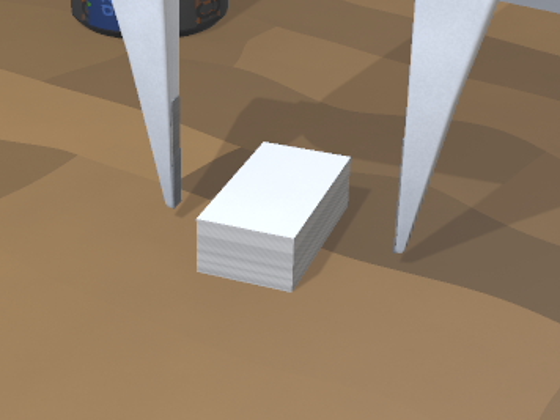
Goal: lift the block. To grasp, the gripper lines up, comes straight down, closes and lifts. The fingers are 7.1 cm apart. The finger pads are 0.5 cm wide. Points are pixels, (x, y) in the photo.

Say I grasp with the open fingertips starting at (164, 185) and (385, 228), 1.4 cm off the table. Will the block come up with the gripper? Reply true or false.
true
